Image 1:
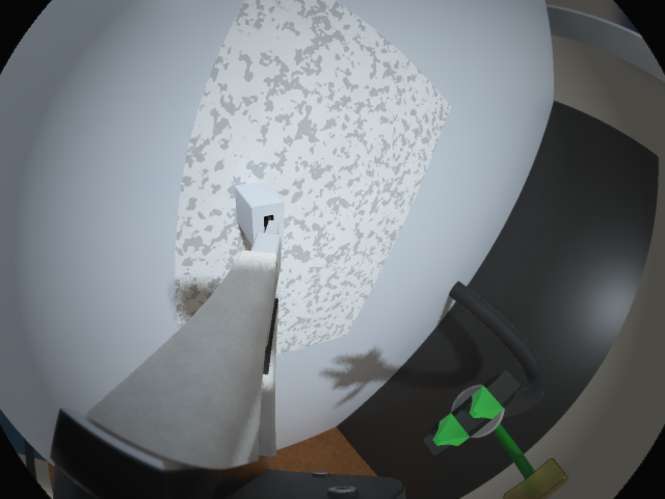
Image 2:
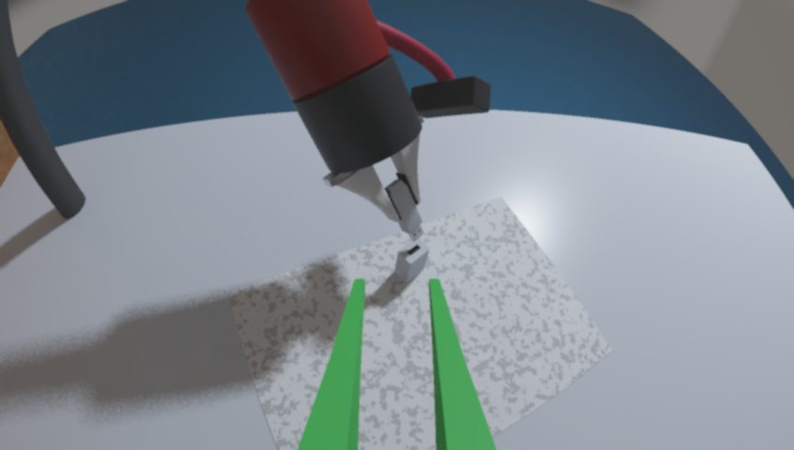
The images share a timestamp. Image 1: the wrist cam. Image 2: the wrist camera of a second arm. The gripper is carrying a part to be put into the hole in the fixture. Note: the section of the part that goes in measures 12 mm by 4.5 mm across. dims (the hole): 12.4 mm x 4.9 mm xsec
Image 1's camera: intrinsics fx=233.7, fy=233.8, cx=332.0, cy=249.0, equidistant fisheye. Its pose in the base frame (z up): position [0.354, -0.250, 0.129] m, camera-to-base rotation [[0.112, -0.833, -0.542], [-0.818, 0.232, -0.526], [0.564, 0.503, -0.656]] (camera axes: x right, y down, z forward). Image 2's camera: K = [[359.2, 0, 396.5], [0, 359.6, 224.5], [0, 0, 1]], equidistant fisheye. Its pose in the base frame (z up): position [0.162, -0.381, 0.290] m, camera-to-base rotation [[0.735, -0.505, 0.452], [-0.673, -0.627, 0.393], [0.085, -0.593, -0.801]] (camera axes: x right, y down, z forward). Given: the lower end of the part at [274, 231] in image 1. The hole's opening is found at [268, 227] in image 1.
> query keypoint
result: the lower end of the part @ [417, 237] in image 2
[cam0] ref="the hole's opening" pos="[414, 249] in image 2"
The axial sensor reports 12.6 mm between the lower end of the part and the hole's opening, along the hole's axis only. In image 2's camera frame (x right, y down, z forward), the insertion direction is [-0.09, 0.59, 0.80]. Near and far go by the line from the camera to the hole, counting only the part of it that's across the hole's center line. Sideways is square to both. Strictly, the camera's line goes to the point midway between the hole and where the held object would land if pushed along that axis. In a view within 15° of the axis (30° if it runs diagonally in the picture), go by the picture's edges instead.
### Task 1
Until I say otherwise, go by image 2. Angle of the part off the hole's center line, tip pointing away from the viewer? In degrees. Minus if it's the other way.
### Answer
-13

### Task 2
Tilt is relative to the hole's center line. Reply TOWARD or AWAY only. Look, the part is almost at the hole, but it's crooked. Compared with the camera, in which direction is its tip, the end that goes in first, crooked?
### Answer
TOWARD

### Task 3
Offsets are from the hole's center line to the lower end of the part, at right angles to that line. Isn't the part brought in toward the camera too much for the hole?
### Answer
No

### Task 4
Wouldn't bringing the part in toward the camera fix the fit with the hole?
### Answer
Yes

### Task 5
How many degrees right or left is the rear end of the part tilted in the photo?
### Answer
31° left.

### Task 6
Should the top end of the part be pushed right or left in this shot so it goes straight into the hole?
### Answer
Right.
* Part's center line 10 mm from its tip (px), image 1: [270, 246]
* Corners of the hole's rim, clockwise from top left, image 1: [263, 216], [273, 214], [273, 237], [264, 239]
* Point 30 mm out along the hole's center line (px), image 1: [297, 260]
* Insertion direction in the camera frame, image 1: [-0.56, -0.50, 0.66]
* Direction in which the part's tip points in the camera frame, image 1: [-0.02, -0.65, 0.76]
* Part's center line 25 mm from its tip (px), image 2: [406, 213]
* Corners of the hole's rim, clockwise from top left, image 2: [406, 251], [417, 244], [421, 247], [410, 255]
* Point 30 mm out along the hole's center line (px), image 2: [418, 229]
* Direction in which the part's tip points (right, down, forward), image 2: [0.38, 0.76, 0.52]
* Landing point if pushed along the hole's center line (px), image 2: [415, 245]
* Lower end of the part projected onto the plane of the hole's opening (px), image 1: [264, 219]
